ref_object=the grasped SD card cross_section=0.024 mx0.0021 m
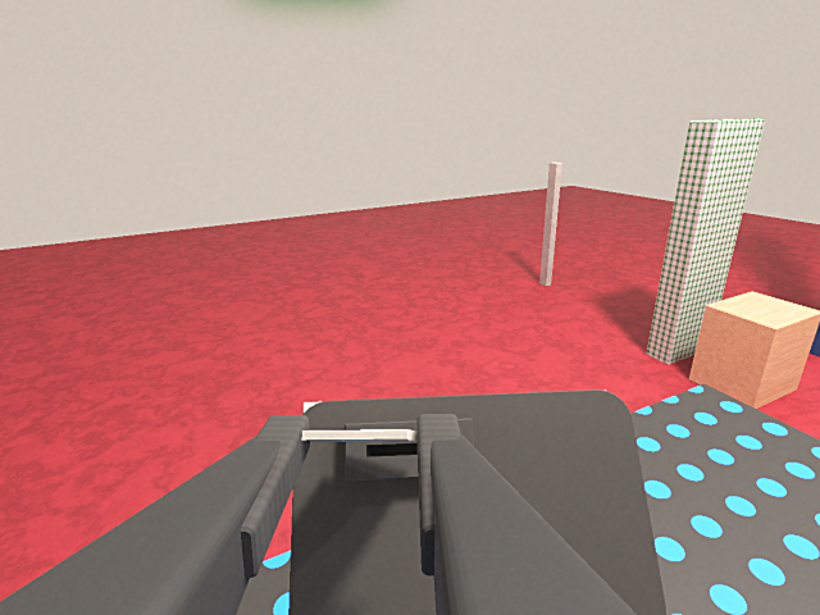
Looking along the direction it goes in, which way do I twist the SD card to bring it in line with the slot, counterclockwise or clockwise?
Twist it 2° counterclockwise.
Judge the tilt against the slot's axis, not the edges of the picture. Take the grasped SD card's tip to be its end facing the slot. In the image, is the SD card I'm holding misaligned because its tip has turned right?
Yes
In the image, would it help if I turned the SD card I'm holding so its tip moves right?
No
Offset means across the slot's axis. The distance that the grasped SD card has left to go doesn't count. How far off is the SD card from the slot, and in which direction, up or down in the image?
3.1 mm up
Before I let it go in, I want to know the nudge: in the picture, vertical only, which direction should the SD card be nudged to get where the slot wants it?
Down
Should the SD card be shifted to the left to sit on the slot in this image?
No
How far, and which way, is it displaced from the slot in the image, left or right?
7.0 mm left
